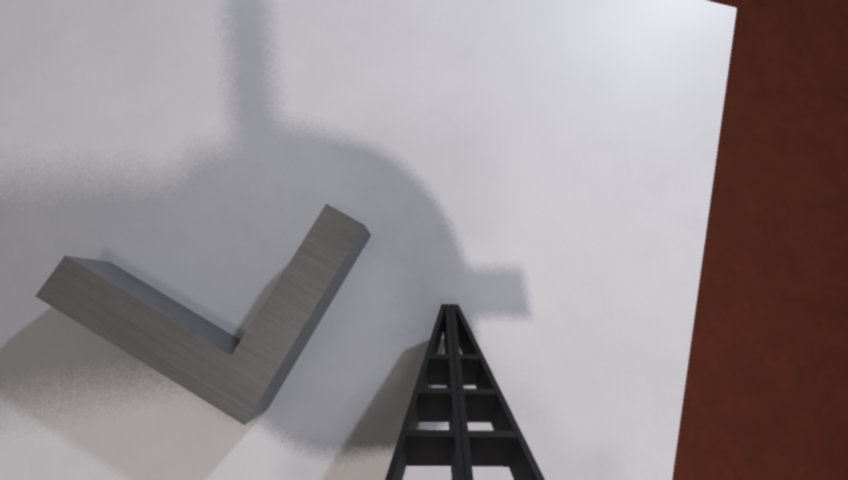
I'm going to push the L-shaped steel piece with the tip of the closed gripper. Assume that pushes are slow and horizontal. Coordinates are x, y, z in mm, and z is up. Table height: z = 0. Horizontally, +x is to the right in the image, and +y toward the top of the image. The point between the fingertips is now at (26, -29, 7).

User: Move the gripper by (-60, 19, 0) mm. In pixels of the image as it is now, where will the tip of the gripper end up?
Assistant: (287, 263)

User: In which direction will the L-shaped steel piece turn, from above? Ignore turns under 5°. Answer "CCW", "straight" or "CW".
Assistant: CCW

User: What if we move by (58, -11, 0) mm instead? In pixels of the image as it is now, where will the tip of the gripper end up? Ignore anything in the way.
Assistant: (611, 346)

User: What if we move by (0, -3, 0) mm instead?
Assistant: (449, 325)
